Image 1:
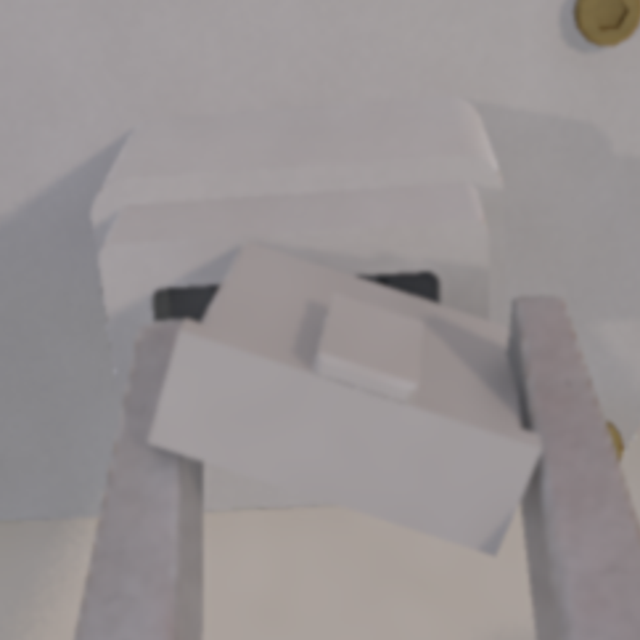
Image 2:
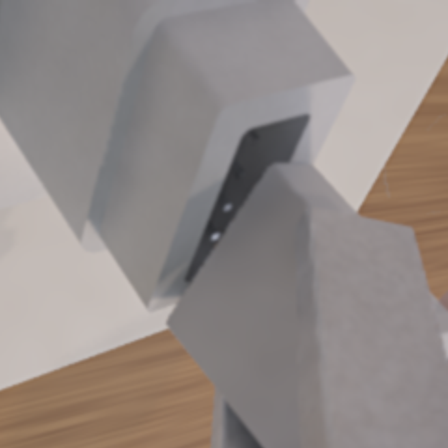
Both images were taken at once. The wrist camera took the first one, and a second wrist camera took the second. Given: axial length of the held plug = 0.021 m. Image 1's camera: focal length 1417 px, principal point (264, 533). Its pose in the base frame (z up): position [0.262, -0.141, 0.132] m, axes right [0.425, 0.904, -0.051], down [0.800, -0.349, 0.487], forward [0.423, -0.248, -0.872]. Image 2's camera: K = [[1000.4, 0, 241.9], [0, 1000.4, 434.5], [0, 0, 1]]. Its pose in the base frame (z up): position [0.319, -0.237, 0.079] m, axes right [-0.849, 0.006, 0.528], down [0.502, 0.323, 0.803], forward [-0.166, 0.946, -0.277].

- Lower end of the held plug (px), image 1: (364, 327)
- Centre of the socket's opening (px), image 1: (297, 328)
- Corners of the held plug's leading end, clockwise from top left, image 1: (243, 238), (514, 328), (480, 413), (217, 326)
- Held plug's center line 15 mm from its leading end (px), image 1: (349, 404)
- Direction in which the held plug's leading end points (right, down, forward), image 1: [0.12, -0.44, 0.89]
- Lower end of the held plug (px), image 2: (235, 245)
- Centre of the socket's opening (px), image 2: (243, 204)
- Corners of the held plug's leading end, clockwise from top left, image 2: (269, 160), (314, 162), (206, 317), (161, 323)
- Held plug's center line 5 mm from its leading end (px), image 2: (267, 283)
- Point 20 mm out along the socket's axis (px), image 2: (368, 379)
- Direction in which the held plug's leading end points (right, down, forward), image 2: [-0.59, -0.75, 0.31]
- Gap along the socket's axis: 0.001 m
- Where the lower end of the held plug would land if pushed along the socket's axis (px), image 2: (229, 237)
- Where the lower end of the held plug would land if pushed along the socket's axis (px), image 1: (363, 322)
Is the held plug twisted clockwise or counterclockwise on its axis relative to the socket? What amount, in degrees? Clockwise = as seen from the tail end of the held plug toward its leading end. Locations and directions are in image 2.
21° clockwise
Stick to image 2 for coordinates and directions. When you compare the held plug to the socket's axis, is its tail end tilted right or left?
Right
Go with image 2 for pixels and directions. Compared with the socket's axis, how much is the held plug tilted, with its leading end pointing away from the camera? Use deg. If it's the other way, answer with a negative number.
+1
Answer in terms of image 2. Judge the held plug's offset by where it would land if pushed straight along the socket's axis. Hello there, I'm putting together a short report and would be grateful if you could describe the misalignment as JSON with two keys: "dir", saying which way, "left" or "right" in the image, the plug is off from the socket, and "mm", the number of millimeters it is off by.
{"dir": "left", "mm": 3}
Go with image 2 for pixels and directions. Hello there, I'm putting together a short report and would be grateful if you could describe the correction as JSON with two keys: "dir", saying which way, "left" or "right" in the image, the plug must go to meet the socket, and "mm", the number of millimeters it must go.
{"dir": "right", "mm": 3}
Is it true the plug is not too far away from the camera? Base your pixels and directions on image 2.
No
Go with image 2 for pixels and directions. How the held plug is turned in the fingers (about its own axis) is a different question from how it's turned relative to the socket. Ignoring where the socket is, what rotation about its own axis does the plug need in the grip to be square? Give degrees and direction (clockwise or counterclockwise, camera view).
21° counterclockwise
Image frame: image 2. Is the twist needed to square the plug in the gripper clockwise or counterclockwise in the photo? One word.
counterclockwise
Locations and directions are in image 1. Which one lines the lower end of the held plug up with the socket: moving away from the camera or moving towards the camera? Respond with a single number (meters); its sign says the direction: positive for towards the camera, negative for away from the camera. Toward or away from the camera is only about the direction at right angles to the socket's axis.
-0.001
